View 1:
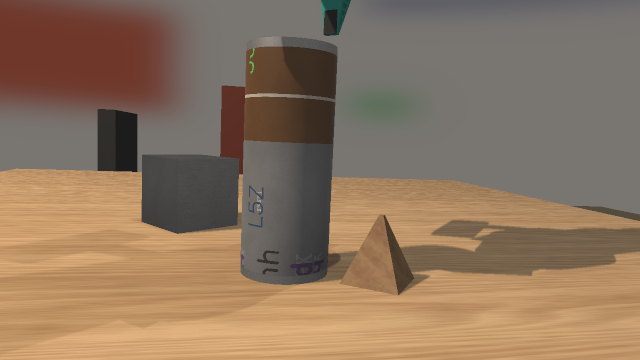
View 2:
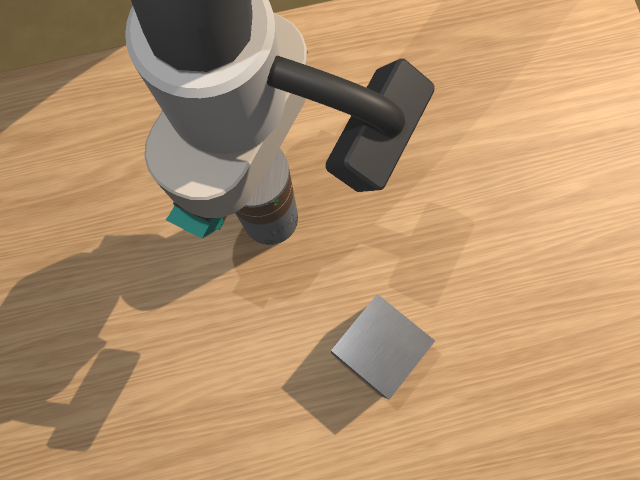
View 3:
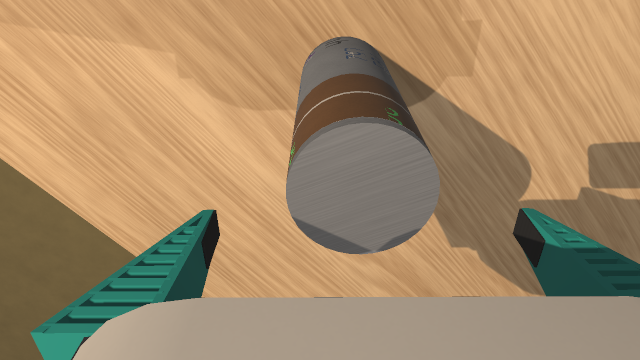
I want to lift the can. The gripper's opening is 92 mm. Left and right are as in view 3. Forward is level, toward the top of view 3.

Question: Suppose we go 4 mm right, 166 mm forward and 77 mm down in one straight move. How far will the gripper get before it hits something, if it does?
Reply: All the way
